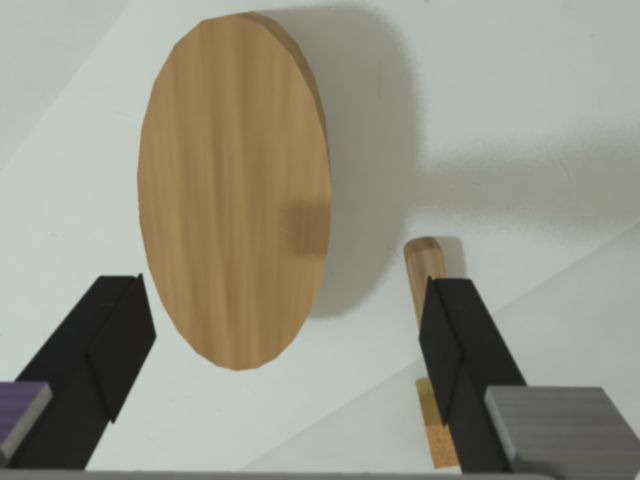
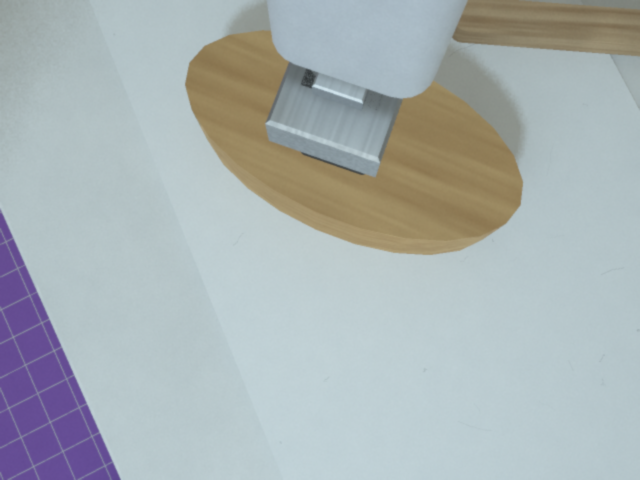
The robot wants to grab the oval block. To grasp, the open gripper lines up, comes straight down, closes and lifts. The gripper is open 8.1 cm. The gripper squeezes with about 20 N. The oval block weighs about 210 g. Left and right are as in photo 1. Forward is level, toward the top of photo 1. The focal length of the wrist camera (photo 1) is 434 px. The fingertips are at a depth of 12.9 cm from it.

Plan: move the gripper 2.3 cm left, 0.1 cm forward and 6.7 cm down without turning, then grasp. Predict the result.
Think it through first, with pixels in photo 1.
Open fingertips: (149, 207) and (337, 209)
Their height above the table: 2.1 cm
Way in: clear.
The fingers overlap it by 2.0 cm from their tips.
Width at the pads: 7.4 cm
Once gripped, the pads press on it head-on.
Weight: about 210 g
Center of mass: (243, 208), 0.2 cm horizontally from the middle of where it's gripped
The pads can hold that.
Answer: It's held firmly, and lifts cleanly.

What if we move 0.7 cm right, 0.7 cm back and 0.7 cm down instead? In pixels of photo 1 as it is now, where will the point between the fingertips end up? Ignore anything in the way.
(312, 312)

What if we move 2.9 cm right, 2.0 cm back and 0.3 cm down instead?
(379, 350)

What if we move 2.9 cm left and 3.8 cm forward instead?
(168, 187)

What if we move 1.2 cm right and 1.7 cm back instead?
(326, 349)

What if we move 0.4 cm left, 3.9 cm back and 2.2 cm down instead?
(284, 353)

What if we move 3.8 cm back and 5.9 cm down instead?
(298, 294)

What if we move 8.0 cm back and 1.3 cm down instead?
(295, 444)

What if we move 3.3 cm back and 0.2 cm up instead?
(289, 390)
